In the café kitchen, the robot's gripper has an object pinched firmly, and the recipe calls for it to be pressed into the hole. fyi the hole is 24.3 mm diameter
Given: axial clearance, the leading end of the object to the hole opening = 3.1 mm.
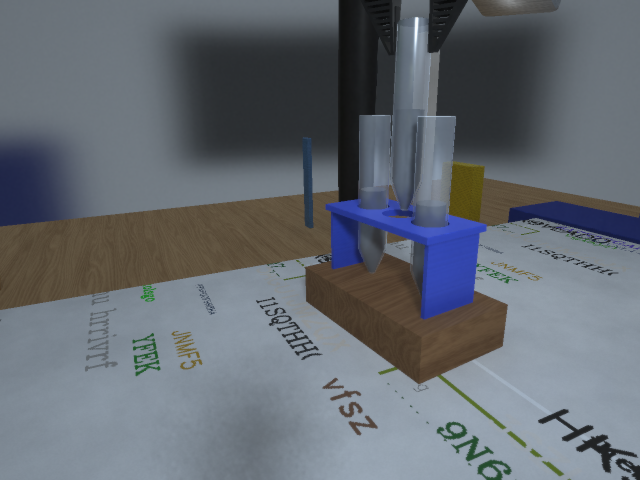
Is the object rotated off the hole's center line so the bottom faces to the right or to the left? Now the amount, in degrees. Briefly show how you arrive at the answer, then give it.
Bottom at [404, 209]
50 mm back along its center line: [408, 136]
If it were straight, that would be at [407, 136]
The difference has a component of 1.0 px to the right
At about 1.53 px/mm, that's 1.0 / 1.53 = 0.7 mm
Its back end leans asin(0.7 / 50) = 1° that way, so its bottom points to the left
Final answer: left, 1 deg

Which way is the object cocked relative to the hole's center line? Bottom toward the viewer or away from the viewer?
toward

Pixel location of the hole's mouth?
[399, 213]

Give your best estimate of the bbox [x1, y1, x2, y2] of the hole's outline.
[381, 209, 416, 217]

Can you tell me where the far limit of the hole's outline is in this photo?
[399, 209]

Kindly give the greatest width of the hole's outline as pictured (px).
35 px

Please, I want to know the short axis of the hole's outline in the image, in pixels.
8 px

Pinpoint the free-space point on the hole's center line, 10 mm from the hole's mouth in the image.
[399, 199]

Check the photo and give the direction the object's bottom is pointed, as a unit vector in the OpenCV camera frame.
[-0.01, 0.97, 0.23]

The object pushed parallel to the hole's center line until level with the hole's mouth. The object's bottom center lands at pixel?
[404, 214]
